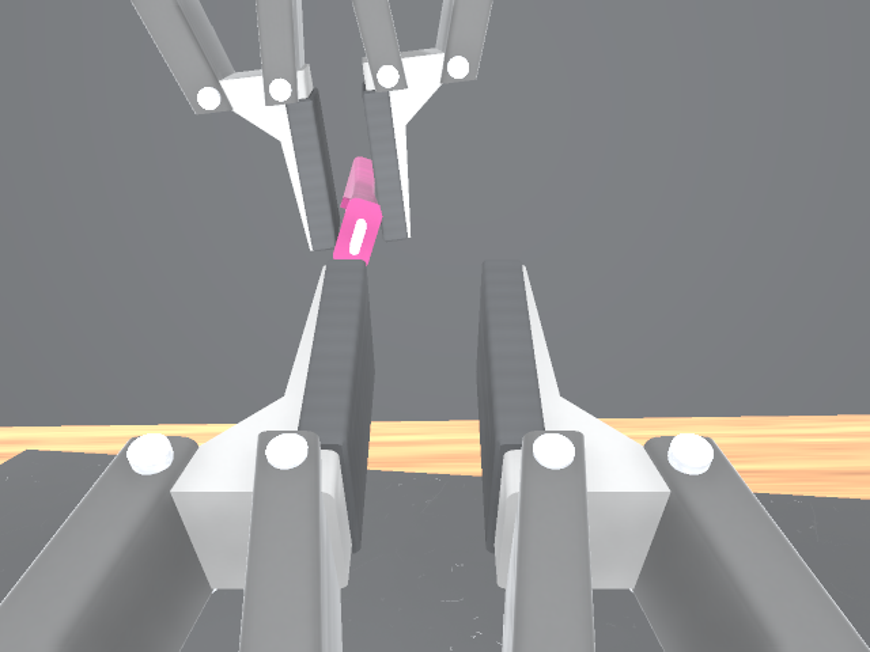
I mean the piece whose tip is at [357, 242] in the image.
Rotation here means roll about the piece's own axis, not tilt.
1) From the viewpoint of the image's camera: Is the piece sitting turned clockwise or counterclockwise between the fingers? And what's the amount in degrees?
clockwise, 25°
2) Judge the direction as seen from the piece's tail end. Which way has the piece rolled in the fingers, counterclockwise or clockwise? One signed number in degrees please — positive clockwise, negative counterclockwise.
-25
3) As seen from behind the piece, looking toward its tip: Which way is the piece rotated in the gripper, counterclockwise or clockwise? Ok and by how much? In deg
counterclockwise, 25°
